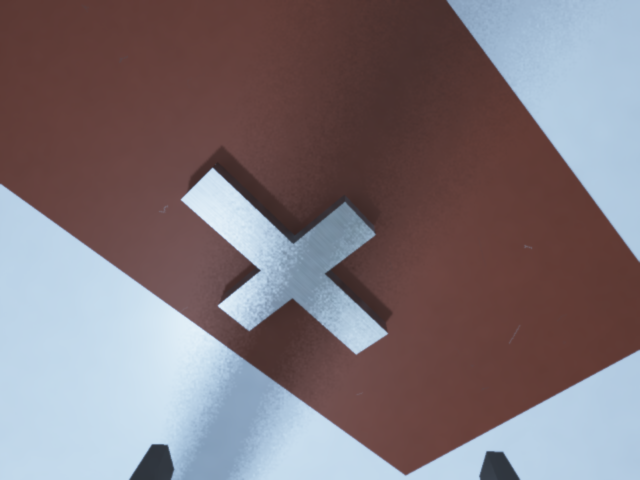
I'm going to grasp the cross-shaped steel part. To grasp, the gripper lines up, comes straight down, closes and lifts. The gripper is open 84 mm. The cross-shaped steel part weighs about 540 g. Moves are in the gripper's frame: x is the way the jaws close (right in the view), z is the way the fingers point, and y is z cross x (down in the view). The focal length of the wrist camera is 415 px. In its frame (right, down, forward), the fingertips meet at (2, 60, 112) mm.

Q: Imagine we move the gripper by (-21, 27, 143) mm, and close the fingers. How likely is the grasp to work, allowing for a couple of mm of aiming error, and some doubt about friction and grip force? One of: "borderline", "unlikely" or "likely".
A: borderline

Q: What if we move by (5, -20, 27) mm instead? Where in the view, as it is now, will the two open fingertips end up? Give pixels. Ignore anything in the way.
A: (206, 333) and (482, 337)

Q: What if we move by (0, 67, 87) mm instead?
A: (247, 386) and (406, 389)

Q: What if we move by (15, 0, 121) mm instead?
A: (277, 245) and (437, 247)
